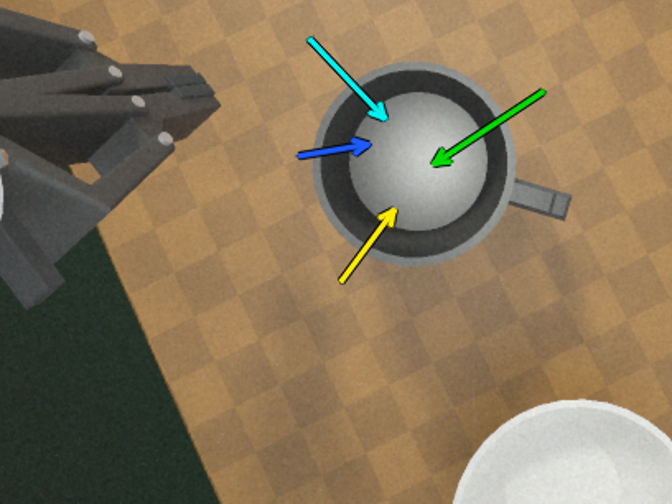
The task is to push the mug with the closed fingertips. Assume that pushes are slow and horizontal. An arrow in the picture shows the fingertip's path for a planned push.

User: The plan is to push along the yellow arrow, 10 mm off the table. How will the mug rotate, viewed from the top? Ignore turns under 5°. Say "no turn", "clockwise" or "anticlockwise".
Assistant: no turn
